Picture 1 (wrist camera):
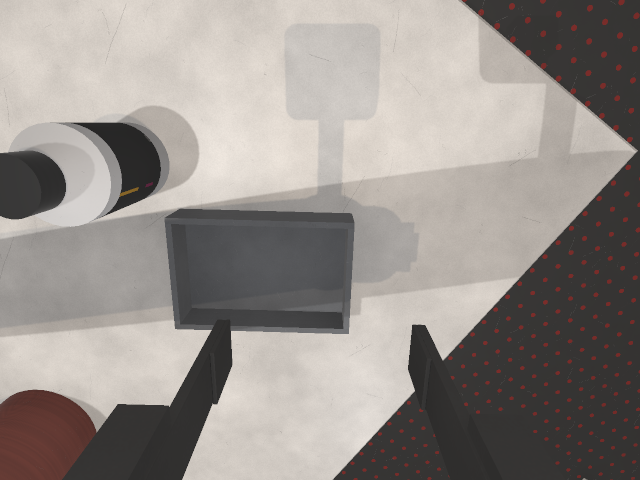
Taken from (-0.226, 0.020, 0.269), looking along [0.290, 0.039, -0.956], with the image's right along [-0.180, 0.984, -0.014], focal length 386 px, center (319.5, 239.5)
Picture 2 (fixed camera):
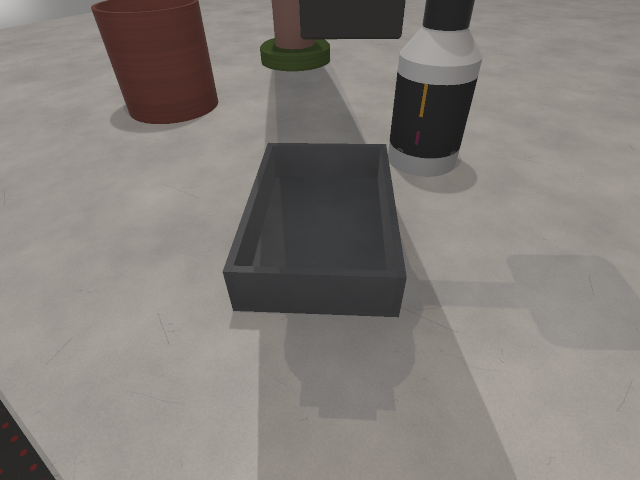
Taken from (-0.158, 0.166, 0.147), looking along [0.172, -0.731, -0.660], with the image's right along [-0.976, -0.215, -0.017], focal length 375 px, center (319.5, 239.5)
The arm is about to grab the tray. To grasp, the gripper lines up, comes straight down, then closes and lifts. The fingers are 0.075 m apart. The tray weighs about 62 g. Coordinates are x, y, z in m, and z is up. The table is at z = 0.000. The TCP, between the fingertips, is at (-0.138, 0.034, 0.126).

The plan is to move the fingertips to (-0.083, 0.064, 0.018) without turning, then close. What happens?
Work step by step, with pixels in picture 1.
Open fingertips: (297, 332) and (399, 335)
Their height above the table: 0.018 m
Way in: a finger hits the tray at (295, 332).
Answer: A finger hits the tray on the way in.

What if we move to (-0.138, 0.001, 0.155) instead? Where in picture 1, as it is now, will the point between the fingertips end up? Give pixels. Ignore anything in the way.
(224, 373)

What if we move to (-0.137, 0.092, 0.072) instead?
(423, 309)
